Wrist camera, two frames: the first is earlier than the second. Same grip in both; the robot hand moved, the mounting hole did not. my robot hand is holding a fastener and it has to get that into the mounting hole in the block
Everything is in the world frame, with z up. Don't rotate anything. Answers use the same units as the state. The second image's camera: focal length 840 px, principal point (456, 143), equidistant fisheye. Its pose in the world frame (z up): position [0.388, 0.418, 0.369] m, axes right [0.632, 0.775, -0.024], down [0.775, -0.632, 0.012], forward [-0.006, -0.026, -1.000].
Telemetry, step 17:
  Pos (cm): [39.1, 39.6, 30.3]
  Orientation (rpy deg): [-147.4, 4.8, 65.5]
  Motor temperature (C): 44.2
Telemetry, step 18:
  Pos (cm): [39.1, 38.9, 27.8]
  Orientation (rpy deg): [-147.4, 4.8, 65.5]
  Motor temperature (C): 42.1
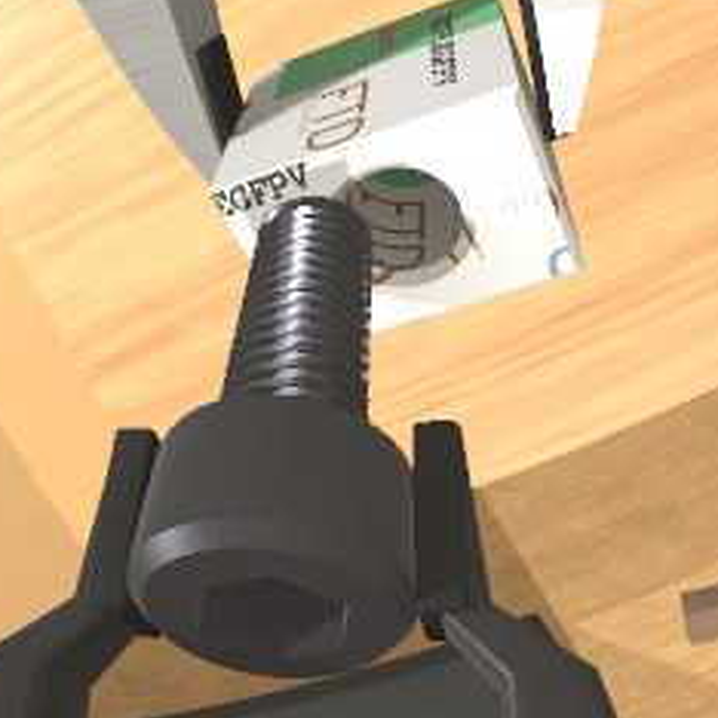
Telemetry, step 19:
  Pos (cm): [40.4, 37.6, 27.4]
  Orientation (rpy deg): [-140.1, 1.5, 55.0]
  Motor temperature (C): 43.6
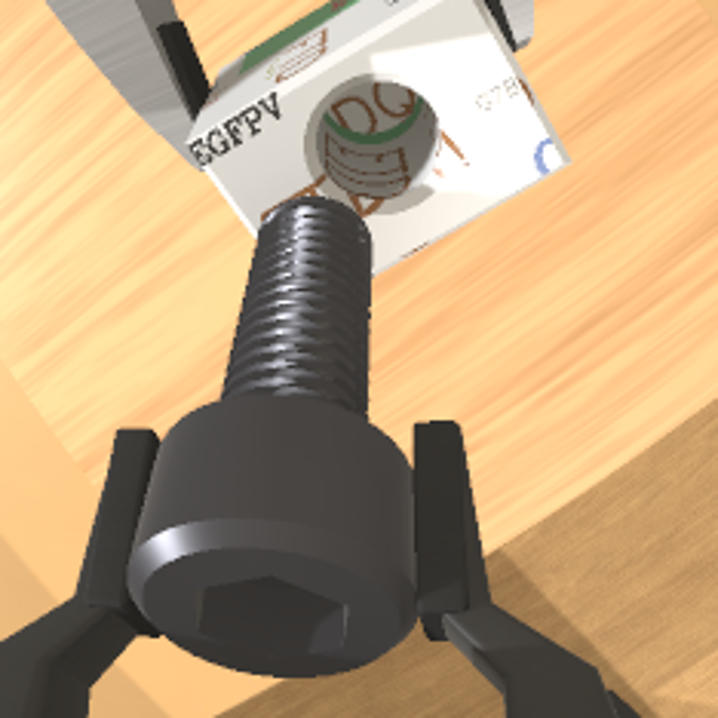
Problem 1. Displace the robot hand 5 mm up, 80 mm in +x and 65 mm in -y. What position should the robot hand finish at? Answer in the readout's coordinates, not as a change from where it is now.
[48.4, 31.1, 27.9]
